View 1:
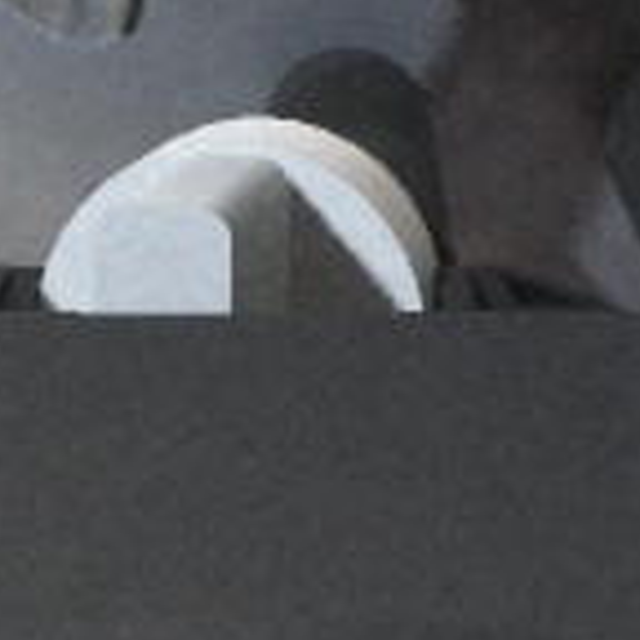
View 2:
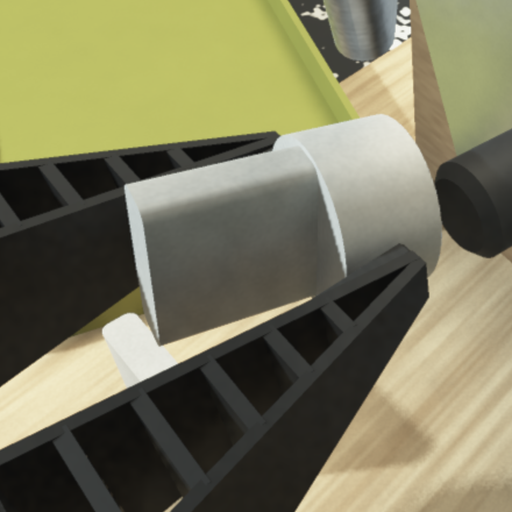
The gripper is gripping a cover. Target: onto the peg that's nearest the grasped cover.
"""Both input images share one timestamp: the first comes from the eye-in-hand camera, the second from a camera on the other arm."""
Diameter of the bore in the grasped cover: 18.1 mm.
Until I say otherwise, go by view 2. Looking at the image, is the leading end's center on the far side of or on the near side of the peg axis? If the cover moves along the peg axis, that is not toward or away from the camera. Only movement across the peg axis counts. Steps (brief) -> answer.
View 2: leading end at [398, 198], peg at [457, 216]
View 1: leading end at [262, 295], peg at [352, 301]
Let g be the gap along the axis, d the offset away from view 2's camera, and s the offset downward in view 2
s ≈ -6.8 mm
In view 2 it looks 6.7 mm out along the axis: 0.89 g + 0.45 d + 0.01 s = 6.7
In view 1 it looks -6.6 mm across the axis (right is positive): -0.68 d + 0.73 s = -6.6
Solving: g = 6.4 mm, d = 2.4 mm
Final answer: Far side
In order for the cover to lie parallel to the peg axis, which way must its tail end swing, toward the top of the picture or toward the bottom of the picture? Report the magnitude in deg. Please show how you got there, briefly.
Leading end at [398, 198]
30 mm back along its center line: [203, 252]
If it were straight, that would be at [218, 290]
The difference has a component of 39.9 px toward the top of the picture
At about 7.35 px/mm, that's 39.9 / 7.35 = 5.4 mm
Its tail end leans asin(5.4 / 30) = 10° that way, so its leading end points toward the bottom of the picture
Final answer: Down, 10°
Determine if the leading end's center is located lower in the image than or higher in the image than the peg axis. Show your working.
Leading end at [398, 198], peg at [457, 216]
Gap along the axis ≈ 6.3 mm
Pushed straight on, it lands at [431, 181]
Its miss has a component of 43.2 px toward the top of the picture
Scale that way ≈ 6.38 px/mm
Offset = 43.2 / 6.38 = 6.8 mm
Final answer: Higher
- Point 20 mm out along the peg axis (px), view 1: [354, 398]
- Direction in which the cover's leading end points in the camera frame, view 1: [0.16, -0.17, 0.97]
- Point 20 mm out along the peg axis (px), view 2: [348, 275]
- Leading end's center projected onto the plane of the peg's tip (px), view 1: [265, 268]
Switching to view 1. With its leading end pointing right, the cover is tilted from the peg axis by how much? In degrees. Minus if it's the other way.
7
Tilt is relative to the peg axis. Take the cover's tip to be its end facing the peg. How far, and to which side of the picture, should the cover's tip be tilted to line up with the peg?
7° to the left
